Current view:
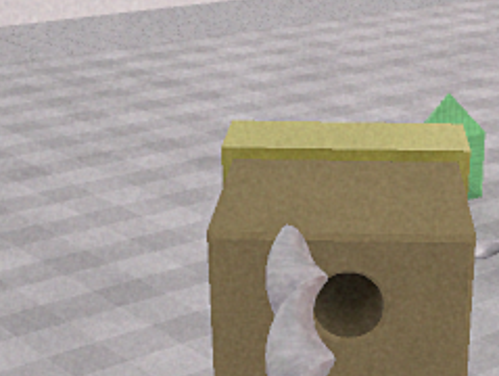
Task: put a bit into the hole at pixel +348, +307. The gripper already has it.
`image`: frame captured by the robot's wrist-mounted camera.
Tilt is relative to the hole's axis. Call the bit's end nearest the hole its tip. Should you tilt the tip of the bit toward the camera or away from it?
away
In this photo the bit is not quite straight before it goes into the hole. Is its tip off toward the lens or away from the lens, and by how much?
Toward the lens, 5°
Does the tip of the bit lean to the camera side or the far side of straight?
It leans to the camera side, by 5°.
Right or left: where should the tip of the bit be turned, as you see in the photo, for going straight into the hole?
right
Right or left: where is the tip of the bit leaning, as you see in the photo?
left
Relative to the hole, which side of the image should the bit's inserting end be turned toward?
Right
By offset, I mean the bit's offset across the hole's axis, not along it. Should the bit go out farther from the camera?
Yes
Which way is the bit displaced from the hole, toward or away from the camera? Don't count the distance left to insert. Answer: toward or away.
toward
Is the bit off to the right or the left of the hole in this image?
The left
